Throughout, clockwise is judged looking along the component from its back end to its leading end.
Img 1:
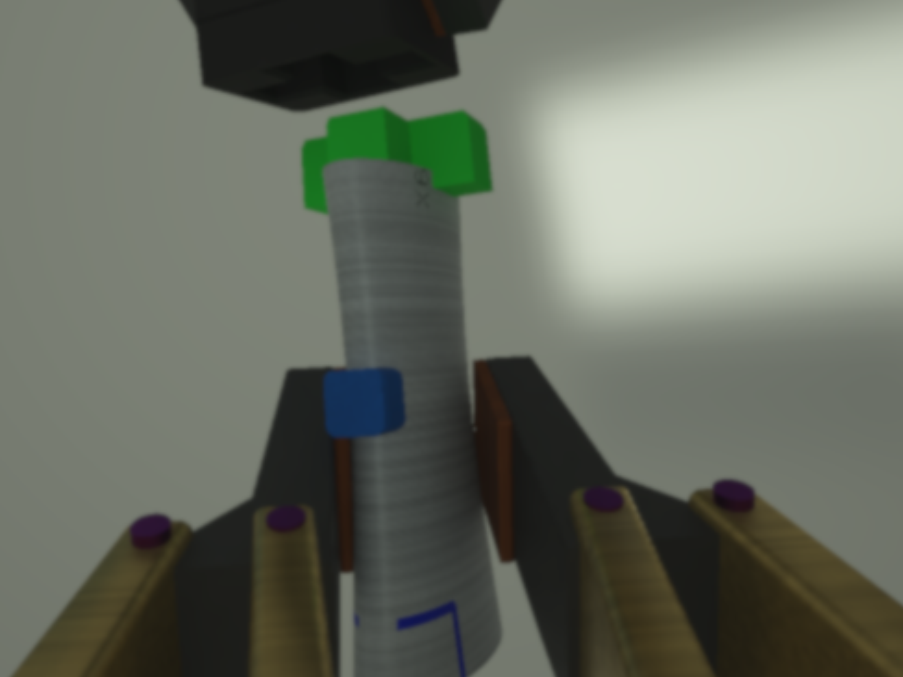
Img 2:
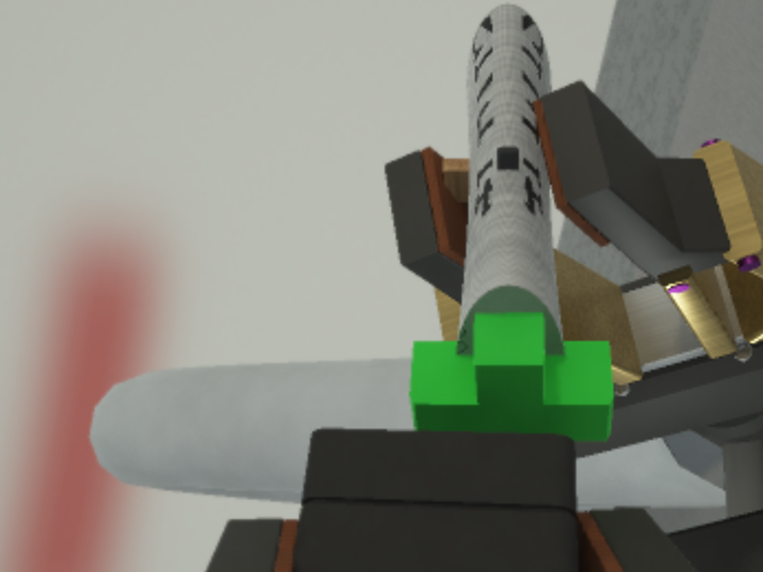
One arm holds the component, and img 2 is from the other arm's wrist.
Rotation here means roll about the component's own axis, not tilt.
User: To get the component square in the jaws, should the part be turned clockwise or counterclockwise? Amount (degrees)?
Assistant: 26 degrees clockwise
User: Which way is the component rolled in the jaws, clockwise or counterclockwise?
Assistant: Counterclockwise
